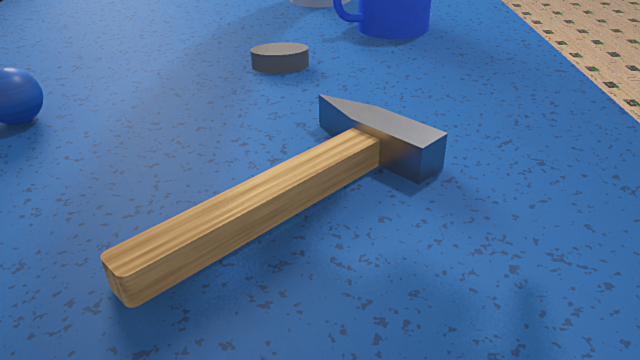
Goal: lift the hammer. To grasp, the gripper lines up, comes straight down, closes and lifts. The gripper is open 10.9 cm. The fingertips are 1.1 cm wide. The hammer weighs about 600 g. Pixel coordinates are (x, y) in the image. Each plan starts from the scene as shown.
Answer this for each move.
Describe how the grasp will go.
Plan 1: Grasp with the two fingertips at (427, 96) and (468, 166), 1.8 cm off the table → The fingers miss it, and close on air.
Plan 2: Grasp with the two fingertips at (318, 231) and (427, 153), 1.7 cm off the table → A finger hits the hammer on the way in.
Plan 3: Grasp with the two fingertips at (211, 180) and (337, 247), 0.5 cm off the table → It swings in the fingers, since they grip too far from its center of mass.
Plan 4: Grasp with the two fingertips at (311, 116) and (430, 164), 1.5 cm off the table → It's held firmly, and lifts cleanly.
